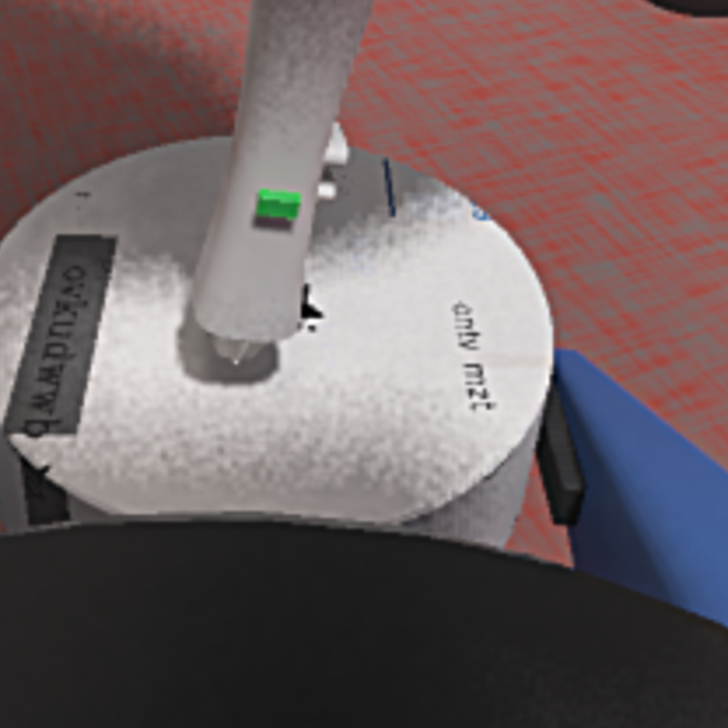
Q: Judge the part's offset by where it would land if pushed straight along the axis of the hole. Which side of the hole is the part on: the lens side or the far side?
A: the lens side
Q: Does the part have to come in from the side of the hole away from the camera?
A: No
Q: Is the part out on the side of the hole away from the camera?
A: No
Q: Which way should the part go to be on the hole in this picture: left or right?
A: right
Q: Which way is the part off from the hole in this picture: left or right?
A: left
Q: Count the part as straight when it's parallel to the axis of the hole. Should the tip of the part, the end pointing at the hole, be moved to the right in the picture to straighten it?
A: Yes
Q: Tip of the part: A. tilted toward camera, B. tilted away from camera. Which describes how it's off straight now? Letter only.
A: A
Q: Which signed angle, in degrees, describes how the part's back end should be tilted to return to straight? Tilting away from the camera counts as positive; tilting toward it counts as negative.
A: -6°
